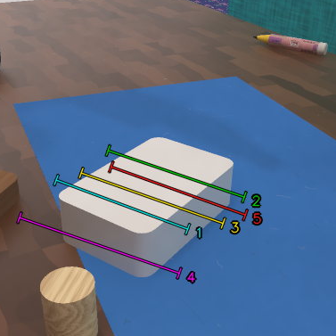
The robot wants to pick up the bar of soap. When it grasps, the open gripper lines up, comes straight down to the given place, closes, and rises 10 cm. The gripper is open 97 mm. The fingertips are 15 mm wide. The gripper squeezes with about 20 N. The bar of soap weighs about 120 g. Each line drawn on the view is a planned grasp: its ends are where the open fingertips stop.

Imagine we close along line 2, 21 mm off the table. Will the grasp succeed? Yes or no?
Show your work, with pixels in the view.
Open fingertips: [108, 150] and [244, 197]
Way in: clear.
The fingers overlap it by 7 mm from their tips.
Width at the pads: 59 mm
Once gripped, the pads press on it head-on.
Weight: about 120 g
Center of mass: [151, 198], 22 mm horizontally from the middle of where it's gripped
The pads can hold that.
Answer: Yes
